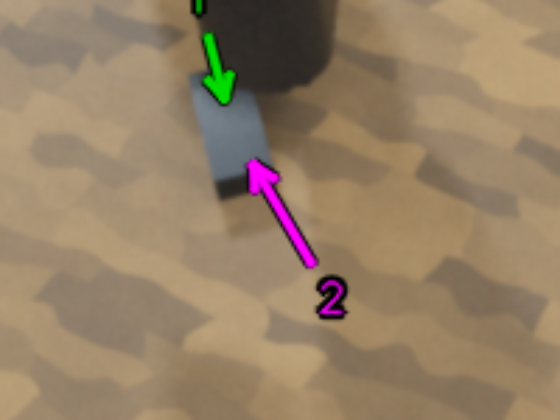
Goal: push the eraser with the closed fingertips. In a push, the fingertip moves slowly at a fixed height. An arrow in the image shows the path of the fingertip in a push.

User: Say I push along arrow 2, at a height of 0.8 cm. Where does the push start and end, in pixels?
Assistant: From [311, 263] to [253, 165]

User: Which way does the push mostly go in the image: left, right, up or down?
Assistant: up

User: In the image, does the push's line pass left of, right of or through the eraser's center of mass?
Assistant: Through it

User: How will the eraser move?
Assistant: It slides along with almost no turn.
